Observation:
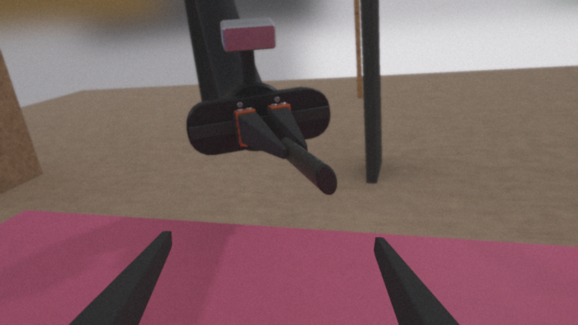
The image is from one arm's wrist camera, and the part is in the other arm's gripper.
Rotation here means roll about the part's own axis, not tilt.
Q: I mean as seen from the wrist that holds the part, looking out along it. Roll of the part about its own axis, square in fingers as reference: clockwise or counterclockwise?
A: Clockwise
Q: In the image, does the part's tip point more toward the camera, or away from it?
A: Toward
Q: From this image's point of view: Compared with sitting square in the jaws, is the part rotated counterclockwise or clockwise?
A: Counterclockwise
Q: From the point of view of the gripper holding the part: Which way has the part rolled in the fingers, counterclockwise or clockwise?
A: Clockwise
